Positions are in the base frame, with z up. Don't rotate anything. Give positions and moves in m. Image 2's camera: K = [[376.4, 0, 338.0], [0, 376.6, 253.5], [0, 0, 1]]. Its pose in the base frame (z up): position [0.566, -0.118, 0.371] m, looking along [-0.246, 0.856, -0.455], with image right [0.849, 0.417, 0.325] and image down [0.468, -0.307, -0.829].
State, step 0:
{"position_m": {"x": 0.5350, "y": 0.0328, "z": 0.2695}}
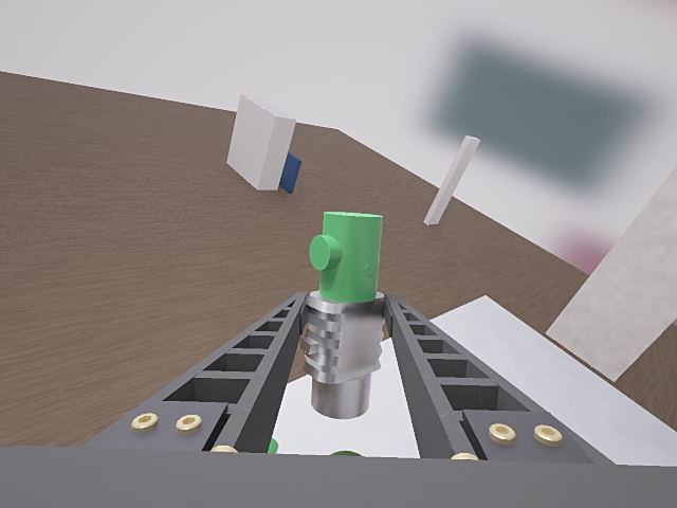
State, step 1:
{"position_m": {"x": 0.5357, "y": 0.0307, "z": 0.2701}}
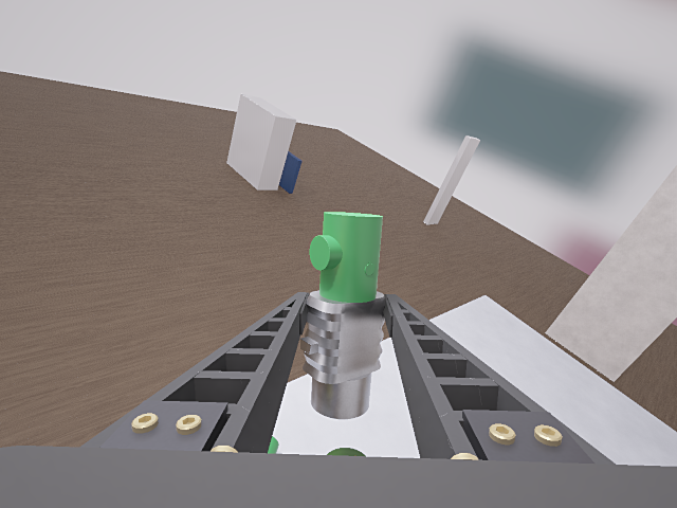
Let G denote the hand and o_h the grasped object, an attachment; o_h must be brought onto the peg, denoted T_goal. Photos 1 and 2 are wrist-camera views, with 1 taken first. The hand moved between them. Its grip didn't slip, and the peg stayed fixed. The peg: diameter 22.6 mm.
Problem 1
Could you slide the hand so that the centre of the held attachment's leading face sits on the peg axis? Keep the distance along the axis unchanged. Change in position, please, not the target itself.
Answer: {"x": 0.0042, "y": -0.0020, "z": 0.0022}
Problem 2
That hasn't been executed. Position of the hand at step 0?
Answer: {"x": 0.5350, "y": 0.0328, "z": 0.2695}
